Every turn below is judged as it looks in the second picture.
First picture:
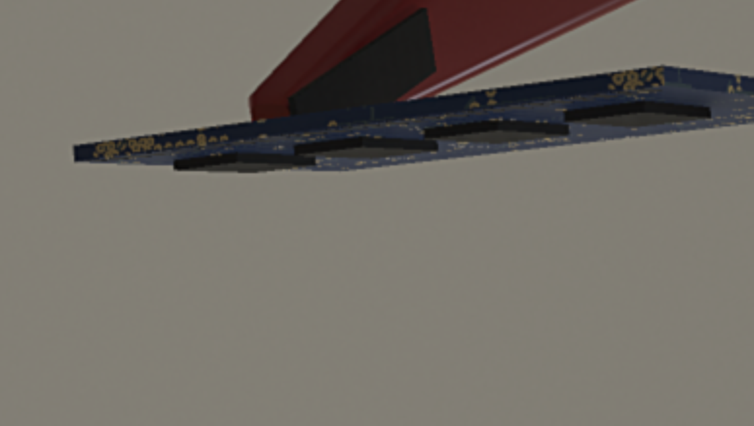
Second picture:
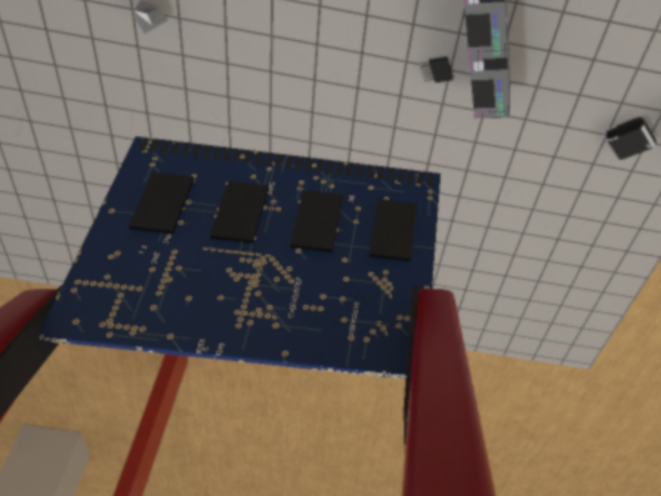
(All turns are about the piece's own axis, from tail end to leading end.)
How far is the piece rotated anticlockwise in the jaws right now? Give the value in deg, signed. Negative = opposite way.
-7

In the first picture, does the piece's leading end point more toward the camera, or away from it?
toward

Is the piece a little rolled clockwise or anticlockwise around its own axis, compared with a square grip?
clockwise
